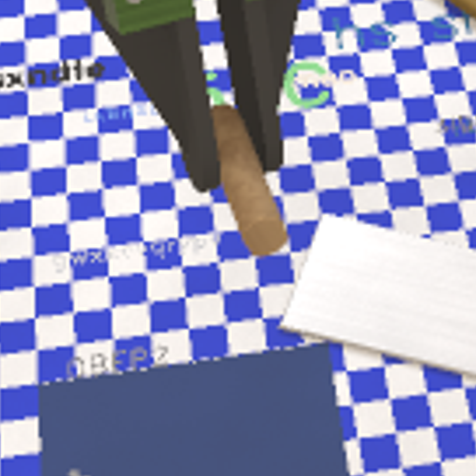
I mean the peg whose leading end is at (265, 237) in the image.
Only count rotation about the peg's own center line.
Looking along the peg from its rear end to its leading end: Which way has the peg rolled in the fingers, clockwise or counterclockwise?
clockwise
